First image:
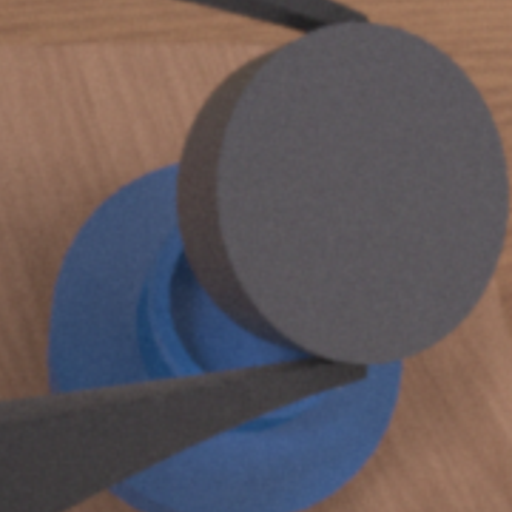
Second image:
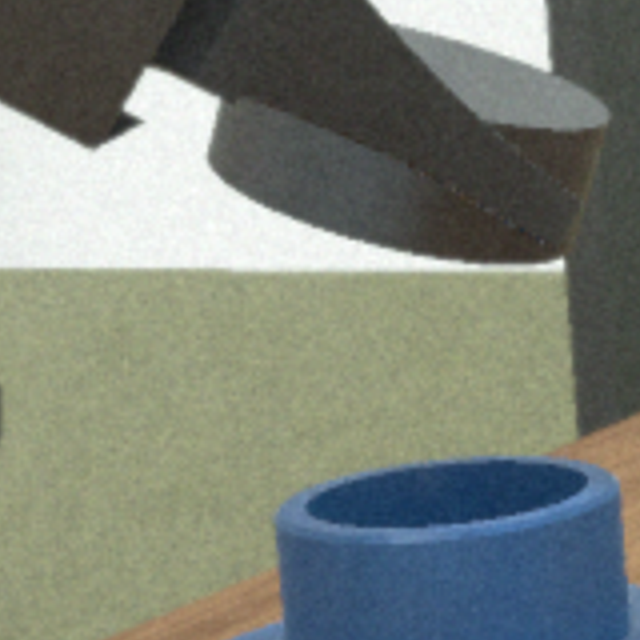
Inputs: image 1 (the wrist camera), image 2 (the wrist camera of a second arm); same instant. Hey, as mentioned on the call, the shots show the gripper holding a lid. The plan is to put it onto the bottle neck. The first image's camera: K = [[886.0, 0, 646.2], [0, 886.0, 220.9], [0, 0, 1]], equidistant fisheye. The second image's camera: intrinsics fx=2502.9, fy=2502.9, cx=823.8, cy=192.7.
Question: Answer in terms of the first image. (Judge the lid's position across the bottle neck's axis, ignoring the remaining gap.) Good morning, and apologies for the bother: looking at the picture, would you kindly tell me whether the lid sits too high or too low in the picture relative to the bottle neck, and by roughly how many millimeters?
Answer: Too high, by 5.9 mm

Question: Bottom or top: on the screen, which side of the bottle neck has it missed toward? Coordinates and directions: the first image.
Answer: top

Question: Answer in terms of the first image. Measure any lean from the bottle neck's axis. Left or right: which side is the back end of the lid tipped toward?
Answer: Right

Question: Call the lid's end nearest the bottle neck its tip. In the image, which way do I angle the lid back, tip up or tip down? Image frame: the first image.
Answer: Tip down

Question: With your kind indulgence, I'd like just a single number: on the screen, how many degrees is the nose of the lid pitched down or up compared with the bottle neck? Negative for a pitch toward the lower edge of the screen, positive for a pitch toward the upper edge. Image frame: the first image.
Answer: +16.4°

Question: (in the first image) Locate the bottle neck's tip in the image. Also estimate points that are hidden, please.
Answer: [260, 301]

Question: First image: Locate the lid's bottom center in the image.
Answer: [319, 197]

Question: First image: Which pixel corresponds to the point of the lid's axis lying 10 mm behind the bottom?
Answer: [349, 194]

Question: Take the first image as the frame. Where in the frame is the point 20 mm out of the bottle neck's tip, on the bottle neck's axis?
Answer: [288, 270]

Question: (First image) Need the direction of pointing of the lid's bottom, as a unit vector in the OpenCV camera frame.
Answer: [-0.74, 0.02, 0.67]

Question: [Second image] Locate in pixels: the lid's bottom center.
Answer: [392, 200]

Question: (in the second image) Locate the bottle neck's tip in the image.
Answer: [448, 492]

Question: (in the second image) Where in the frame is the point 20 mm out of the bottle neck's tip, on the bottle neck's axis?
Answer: [436, 343]

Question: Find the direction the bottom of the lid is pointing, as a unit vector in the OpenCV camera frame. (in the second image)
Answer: [-0.28, 0.94, 0.20]

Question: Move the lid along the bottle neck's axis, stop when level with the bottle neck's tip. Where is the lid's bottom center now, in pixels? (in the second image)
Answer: [416, 488]

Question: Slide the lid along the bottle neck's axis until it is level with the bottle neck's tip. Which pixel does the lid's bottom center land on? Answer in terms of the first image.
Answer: [258, 272]

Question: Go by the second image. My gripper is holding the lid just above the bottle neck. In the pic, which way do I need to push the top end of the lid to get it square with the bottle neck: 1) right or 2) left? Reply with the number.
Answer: 2

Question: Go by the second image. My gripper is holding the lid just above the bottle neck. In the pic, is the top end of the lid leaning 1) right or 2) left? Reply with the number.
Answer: 1

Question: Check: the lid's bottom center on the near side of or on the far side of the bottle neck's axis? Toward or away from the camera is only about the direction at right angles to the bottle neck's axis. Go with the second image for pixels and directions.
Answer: far side

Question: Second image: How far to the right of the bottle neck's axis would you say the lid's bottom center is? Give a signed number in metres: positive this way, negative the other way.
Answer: -0.0041

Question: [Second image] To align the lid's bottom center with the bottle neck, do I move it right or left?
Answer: right
